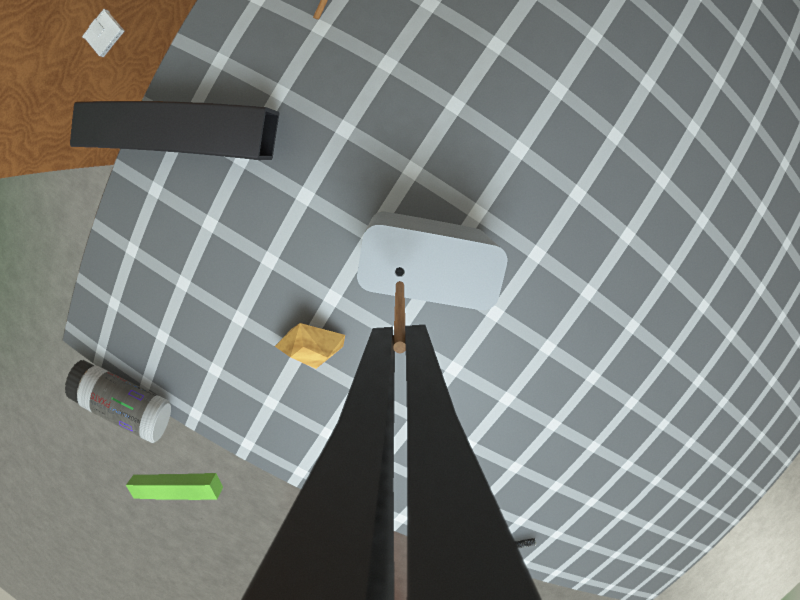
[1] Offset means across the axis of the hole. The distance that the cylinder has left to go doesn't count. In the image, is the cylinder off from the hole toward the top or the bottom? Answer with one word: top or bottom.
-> bottom
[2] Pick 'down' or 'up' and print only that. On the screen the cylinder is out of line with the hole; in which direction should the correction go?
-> up
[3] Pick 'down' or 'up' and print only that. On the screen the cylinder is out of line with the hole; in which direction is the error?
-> down
